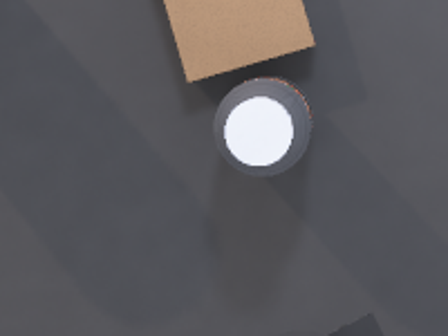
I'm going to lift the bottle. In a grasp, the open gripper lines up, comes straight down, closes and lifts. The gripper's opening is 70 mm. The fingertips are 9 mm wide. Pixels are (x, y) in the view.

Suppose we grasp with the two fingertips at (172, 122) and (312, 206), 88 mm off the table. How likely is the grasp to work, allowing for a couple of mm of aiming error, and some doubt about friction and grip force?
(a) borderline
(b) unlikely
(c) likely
a
